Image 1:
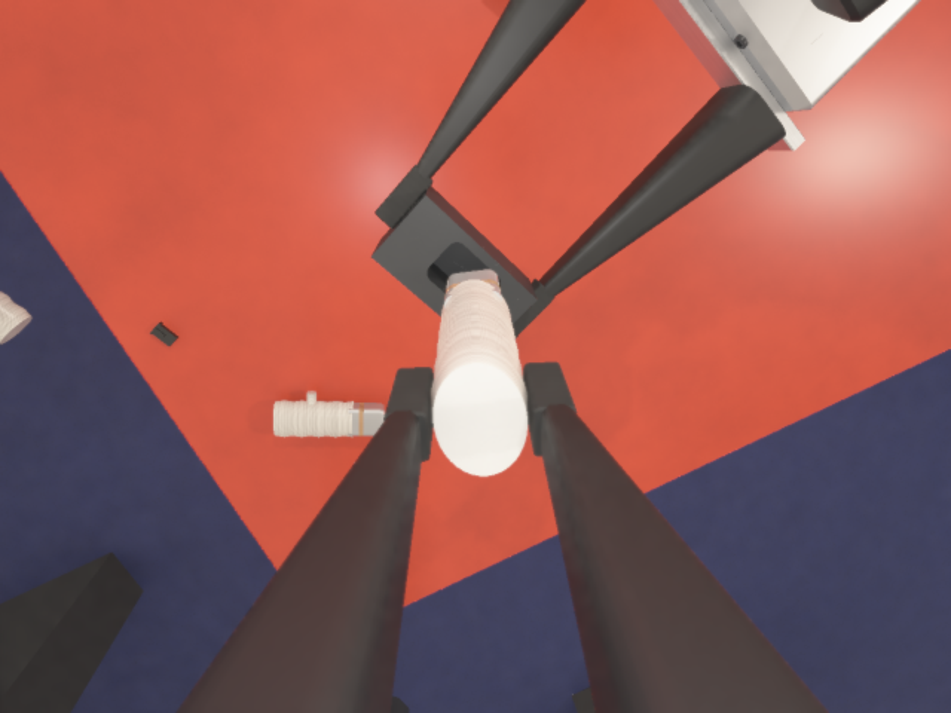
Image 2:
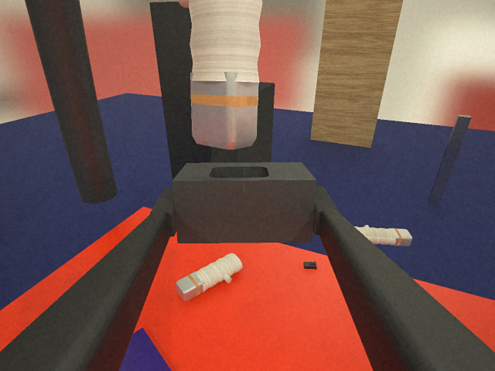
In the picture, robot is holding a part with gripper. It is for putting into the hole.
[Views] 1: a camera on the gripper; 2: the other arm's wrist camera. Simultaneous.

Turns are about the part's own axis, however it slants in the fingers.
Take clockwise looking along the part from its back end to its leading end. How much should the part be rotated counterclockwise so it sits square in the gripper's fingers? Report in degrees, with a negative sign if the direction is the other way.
-5
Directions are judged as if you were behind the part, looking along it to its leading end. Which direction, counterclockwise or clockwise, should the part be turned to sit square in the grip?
clockwise
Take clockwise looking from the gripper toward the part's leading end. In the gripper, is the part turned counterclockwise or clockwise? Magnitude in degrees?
counterclockwise, 5°
